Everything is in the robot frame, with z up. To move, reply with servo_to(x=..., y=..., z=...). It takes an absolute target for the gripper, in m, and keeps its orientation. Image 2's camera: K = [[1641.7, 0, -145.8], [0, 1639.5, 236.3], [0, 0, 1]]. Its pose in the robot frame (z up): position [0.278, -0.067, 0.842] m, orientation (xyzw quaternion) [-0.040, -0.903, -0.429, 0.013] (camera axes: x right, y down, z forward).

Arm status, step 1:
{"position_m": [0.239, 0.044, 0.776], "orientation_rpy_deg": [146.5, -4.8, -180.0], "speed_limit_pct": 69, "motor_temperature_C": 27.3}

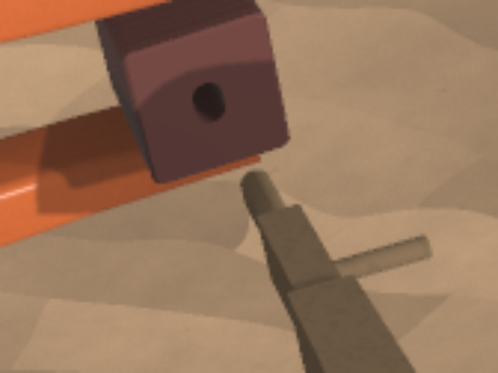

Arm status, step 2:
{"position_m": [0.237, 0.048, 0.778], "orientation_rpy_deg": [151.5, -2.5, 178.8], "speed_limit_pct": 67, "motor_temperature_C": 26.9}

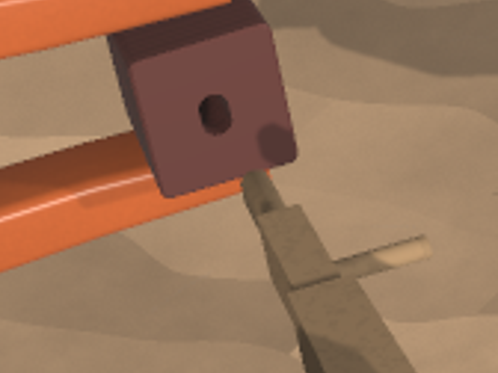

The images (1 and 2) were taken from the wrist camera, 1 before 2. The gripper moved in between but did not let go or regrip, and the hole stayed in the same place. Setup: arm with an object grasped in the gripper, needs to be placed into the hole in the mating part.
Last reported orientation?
[151.5, -2.5, 178.8]

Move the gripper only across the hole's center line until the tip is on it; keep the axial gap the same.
servo_to(x=0.237, y=0.048, z=0.778)

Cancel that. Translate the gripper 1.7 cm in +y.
servo_to(x=0.237, y=0.065, z=0.778)
